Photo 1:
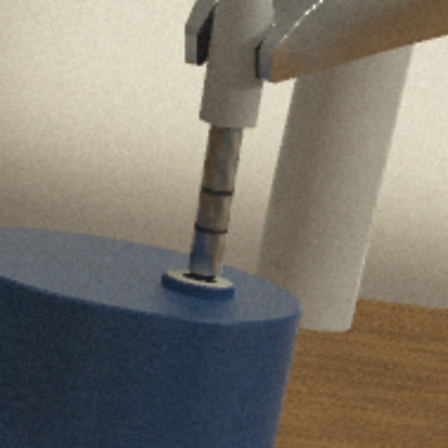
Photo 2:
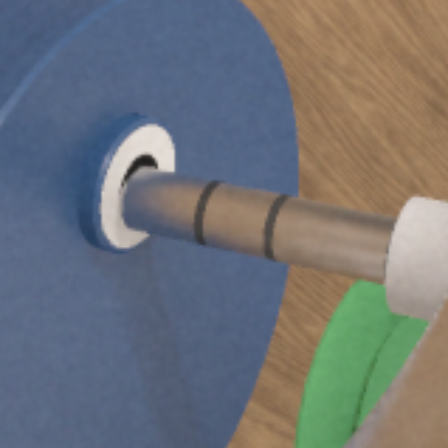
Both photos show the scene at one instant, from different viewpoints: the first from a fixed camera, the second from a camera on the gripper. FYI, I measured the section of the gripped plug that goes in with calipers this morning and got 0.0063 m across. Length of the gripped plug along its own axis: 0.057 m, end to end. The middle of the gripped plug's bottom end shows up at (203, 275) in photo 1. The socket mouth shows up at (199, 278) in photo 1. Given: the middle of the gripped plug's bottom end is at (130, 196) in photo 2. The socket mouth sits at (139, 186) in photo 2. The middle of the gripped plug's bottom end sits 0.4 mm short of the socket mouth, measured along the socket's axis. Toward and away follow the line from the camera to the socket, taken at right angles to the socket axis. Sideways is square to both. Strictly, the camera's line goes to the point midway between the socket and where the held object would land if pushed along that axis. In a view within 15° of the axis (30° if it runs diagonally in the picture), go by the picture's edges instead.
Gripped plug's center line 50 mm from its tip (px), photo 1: (244, 15)
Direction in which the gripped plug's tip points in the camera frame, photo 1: [-0.14, 0.95, 0.27]
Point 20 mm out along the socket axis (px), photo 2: (307, 232)
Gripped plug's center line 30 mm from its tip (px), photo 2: (406, 254)
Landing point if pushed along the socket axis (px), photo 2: (127, 195)
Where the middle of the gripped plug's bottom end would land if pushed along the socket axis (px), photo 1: (203, 277)
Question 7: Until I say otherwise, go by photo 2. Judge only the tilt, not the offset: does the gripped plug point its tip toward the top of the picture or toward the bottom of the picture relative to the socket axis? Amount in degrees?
Down, 3 deg
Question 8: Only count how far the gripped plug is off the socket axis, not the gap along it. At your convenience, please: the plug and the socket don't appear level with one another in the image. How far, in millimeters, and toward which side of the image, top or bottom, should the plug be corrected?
Toward the top, 1.2 mm
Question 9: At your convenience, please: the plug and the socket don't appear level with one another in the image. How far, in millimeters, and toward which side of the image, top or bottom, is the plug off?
Toward the bottom, 1.2 mm
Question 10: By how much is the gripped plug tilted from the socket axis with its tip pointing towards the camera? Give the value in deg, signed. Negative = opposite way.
4
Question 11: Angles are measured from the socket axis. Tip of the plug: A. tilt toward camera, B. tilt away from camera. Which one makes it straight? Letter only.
B
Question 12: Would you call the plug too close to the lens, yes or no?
Yes
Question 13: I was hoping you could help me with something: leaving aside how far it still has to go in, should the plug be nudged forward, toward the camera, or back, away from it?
back
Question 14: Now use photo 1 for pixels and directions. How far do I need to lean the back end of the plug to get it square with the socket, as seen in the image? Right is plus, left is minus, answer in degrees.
2°
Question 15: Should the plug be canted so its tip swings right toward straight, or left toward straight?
Left
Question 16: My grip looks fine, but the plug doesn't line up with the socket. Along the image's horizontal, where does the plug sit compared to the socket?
To the right of it.
